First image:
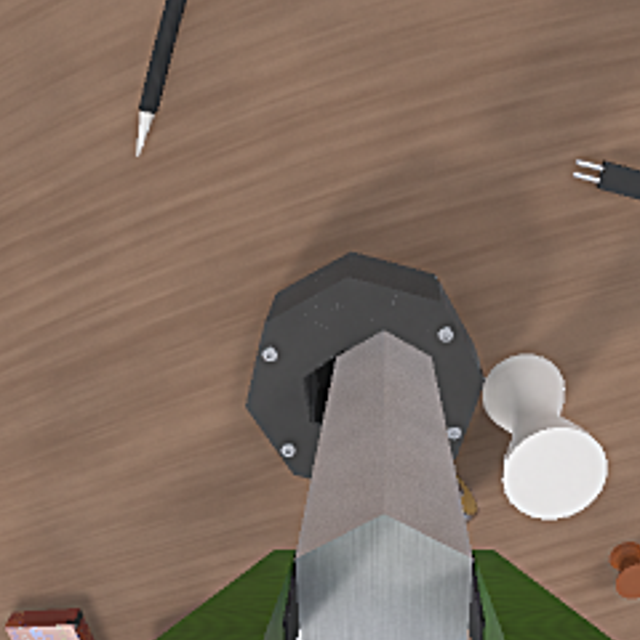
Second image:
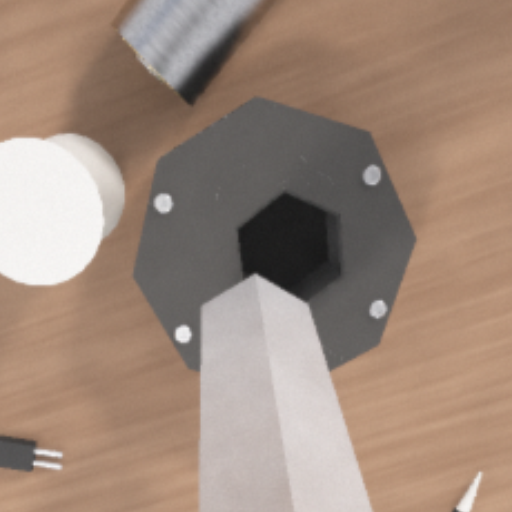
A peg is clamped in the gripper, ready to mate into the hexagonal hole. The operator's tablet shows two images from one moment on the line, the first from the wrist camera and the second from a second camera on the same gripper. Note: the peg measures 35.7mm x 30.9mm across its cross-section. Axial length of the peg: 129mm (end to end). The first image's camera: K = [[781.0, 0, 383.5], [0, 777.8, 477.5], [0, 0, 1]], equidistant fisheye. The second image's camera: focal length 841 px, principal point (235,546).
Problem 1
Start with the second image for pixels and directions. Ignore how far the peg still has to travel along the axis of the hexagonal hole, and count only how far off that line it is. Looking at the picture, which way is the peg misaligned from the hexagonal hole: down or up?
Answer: Down
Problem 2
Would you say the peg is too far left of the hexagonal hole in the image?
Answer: Yes
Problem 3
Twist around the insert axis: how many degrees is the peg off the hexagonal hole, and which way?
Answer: 7°, clockwise
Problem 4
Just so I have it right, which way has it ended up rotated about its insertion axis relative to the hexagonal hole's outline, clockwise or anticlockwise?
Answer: Clockwise
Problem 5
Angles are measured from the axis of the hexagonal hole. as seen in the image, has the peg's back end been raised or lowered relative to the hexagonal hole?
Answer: it's been lowered.
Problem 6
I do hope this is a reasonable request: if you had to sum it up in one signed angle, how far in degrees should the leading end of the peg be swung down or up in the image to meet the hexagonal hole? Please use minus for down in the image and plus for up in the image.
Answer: -6°
